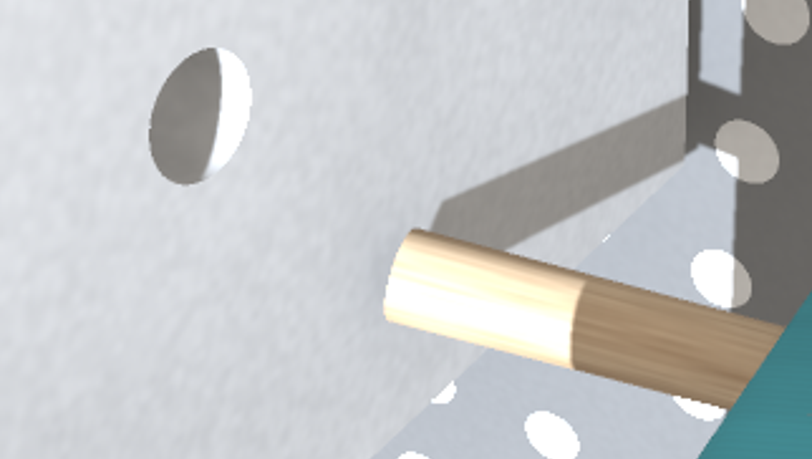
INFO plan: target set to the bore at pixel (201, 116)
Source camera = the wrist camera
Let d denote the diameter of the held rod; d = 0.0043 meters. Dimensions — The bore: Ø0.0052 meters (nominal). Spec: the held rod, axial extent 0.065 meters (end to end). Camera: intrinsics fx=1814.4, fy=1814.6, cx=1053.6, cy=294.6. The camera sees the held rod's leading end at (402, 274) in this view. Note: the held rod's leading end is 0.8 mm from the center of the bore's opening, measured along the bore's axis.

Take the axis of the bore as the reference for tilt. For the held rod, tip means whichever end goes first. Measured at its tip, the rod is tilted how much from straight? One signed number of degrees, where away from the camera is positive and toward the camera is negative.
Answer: -17°

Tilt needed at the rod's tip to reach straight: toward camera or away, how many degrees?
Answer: Away, 17°

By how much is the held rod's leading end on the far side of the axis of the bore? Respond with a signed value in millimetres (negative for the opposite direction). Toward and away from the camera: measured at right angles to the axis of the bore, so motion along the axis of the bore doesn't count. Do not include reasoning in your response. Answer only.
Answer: 15.5
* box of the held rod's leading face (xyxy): [384, 227, 420, 321]
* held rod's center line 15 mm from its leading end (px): (731, 361)
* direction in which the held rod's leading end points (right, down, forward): [-0.96, -0.26, -0.11]
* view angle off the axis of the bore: 53°
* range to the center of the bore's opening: 7.3 cm
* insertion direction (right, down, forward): [-0.93, -0.30, 0.19]
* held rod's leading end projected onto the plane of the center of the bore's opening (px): (387, 268)
